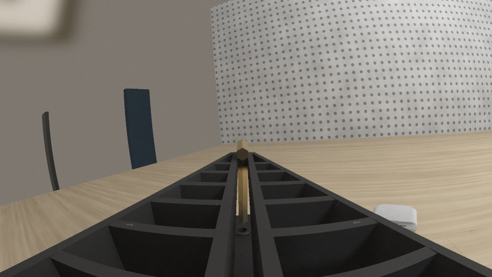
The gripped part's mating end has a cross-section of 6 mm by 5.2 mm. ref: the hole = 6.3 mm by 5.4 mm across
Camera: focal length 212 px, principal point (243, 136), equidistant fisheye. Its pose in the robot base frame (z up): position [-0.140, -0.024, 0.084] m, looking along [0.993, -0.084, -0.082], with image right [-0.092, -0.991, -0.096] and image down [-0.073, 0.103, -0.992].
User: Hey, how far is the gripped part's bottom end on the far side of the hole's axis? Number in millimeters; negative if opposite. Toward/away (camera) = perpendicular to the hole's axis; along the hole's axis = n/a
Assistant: -3

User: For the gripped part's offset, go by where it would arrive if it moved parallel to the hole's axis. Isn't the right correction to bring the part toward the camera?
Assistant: No

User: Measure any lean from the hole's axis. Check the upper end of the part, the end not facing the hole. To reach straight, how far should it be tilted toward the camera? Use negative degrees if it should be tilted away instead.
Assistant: -7°

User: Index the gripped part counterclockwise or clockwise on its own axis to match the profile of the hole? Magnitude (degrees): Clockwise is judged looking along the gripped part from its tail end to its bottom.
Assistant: Unclear from this view: somewhere between 29° clockwise and 18° counterclockwise. I'd look again from closer, or from another side.

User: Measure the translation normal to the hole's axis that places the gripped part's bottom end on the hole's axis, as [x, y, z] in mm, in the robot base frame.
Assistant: [2.9, 1.0, 0.0]

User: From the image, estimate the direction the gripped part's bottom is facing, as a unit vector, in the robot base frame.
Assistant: [0.12, 0.08, -0.99]

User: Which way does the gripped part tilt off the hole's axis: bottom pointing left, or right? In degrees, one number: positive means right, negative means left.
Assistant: -5

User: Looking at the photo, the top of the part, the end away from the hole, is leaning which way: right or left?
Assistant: right

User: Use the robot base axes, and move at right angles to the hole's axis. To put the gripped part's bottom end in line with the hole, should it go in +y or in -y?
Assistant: +y
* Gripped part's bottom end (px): (243, 220)
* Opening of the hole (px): (242, 230)
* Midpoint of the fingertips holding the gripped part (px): (242, 157)
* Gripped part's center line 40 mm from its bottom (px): (242, 157)
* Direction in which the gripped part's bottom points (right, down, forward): [0.01, 0.98, 0.20]
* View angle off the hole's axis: 60°
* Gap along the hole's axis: 8 mm
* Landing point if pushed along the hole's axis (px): (244, 232)
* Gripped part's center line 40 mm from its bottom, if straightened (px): (236, 155)
